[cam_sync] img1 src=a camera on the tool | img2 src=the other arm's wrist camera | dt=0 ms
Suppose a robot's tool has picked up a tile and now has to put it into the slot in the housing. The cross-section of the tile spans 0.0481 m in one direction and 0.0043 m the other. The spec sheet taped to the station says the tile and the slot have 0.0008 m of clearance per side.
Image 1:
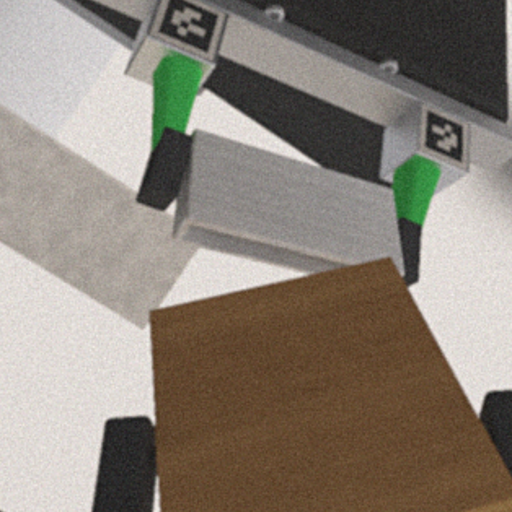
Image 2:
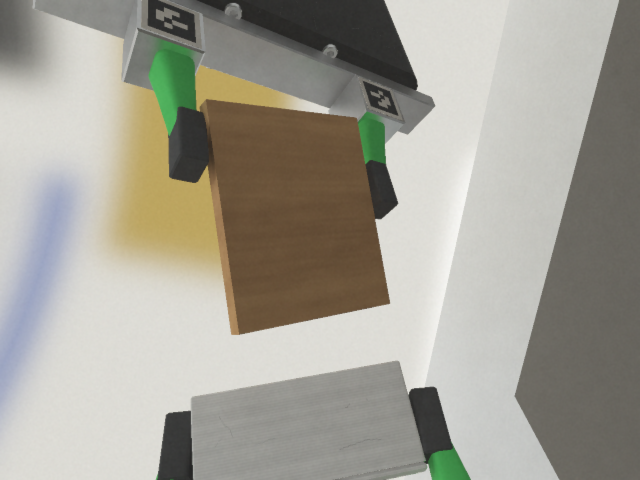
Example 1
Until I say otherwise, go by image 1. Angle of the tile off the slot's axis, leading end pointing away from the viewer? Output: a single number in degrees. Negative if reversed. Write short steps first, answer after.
If it were straight, the tile would be seen about 59° from end-on
It's seen about 39° from end-on
Its rear end leans 59 - 39 = 20° toward the viewer, so its leading end points away from the viewer
So: 20

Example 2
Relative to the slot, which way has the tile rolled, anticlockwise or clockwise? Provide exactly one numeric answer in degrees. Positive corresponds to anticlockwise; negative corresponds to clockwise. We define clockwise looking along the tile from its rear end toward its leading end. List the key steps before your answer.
Across its leading end, its midline runs from [150, 318] to [391, 264]
Matched to the slot, that would run from [156, 263] to [378, 313]
So it's rolled about 30° anticlockwise
So: 30

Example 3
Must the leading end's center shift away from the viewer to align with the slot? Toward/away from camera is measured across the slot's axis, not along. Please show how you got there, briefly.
Image 1: leading end at [274, 290], slot at [293, 259]
Image 2: leading end at [319, 318], slot at [297, 381]
Let g be the gap along the axis, d the offset away from image 1's camera, and s the offset to the right in image 1
s ≈ -4.0 mm
In image 1 it looks 6.0 mm out along the axis: 0.83 g + 0.55 d + 0.01 s = 6.0
In image 2 it looks 14.8 mm out along the axis: 0.97 g - 0.2 d + 0.1 s = 14.8
Solving: g = 13.7 mm, d = -9.7 mm
So: Yes

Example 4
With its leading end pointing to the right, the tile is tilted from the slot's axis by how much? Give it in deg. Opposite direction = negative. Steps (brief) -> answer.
Leading end at [274, 290]
30 mm back along its center line: [308, 404]
If it were straight, that would be at [275, 444]
The difference has a component of 32.8 px to the right
At about 6.05 px/mm, that's 32.8 / 6.05 = 5.4 mm
Its rear end leans asin(5.4 / 30) = 10° that way, so its leading end points to the left
So: -10

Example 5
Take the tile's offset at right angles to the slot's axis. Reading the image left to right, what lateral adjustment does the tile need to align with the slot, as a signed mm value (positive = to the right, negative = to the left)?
+4.0 mm
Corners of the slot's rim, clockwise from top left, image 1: [191, 224], [396, 276], [382, 289], [180, 239]
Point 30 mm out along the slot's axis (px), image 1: [297, 390]
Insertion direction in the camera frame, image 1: [-0.07, -0.73, 0.68]
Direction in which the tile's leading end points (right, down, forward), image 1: [-0.26, -0.44, 0.86]
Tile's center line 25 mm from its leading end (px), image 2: [304, 224]
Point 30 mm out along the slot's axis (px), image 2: [281, 277]
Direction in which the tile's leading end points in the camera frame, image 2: [0.16, 0.98, -0.11]
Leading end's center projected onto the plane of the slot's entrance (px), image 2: [328, 369]
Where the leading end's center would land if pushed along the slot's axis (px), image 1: [274, 233]
